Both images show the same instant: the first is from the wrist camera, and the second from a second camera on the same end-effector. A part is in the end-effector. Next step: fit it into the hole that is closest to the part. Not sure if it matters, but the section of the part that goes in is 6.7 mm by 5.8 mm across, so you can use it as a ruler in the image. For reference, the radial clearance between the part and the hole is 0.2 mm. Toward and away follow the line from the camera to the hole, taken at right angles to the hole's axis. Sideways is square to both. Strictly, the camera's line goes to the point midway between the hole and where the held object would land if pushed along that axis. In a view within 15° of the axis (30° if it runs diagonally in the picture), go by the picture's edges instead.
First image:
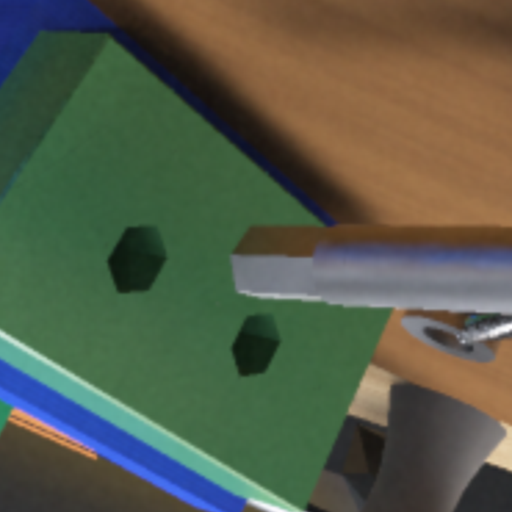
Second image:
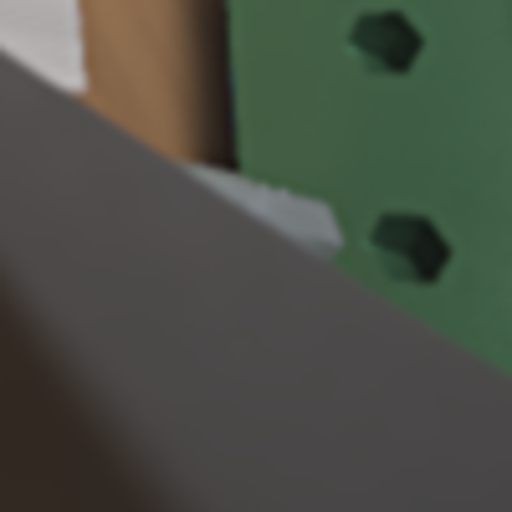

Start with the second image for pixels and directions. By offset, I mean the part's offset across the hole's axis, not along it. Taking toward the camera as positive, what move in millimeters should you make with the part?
0.9 mm

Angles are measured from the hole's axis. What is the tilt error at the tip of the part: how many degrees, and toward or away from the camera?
5° toward the camera

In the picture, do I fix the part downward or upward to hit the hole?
Fix it upward in the picture.

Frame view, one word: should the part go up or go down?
up

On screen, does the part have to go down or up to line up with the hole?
Up

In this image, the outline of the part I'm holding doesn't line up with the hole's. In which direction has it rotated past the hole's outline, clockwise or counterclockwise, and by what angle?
Clockwise, 13°.

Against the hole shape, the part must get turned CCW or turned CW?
CCW

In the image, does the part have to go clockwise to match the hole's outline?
No.
